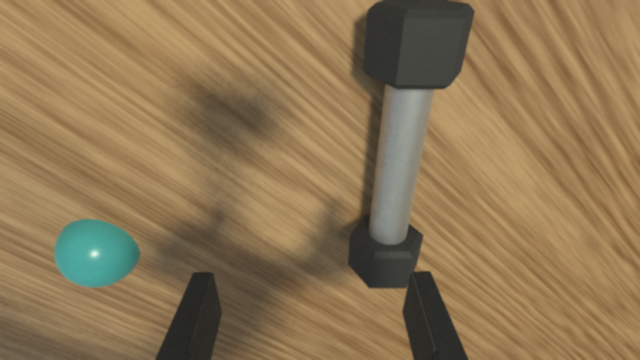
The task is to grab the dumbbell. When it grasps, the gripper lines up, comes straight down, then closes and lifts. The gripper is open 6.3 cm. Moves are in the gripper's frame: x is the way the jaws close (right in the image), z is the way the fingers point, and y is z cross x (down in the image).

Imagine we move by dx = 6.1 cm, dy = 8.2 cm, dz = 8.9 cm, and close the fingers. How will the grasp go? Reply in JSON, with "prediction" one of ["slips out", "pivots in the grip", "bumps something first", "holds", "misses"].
{"prediction": "bumps something first"}

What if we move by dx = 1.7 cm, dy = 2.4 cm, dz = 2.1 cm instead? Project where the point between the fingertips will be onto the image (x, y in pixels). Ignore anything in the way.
(353, 290)

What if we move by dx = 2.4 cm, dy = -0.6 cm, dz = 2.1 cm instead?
(376, 236)
